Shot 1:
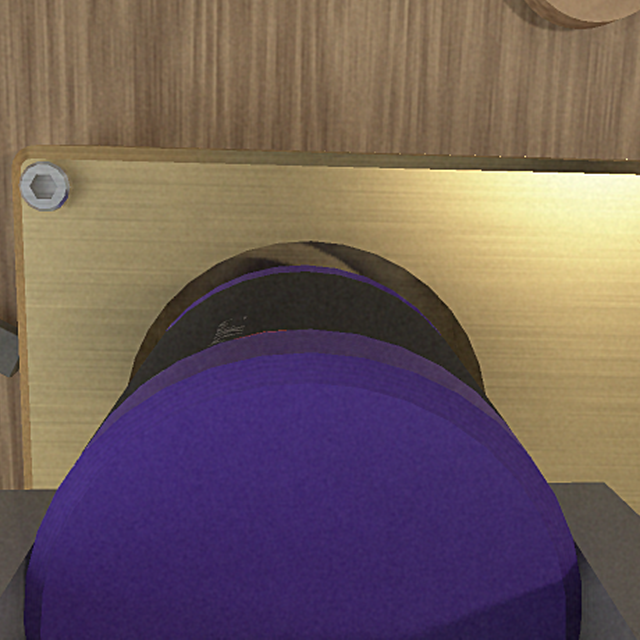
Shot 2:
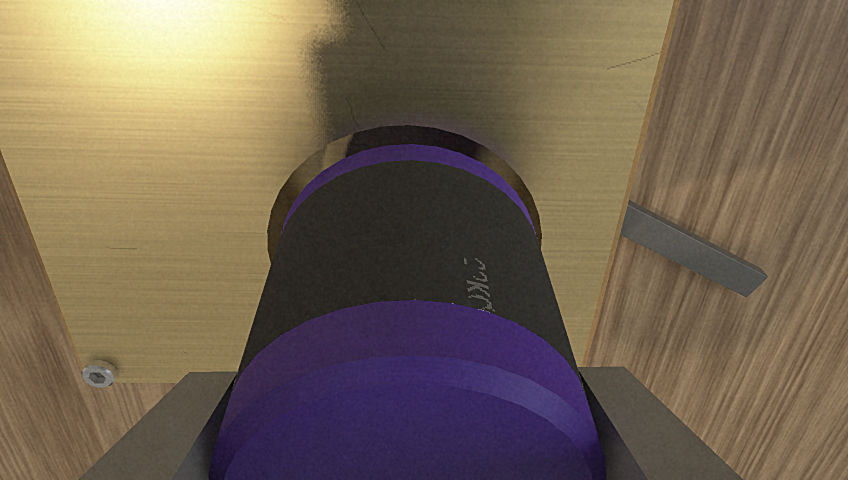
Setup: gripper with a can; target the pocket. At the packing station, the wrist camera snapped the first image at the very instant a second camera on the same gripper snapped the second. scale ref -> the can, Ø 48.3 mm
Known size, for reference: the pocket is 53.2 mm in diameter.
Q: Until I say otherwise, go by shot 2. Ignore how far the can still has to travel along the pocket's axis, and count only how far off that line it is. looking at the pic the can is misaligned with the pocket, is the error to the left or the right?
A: to the right
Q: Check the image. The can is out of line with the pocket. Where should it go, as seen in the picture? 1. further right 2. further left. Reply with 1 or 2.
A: 2
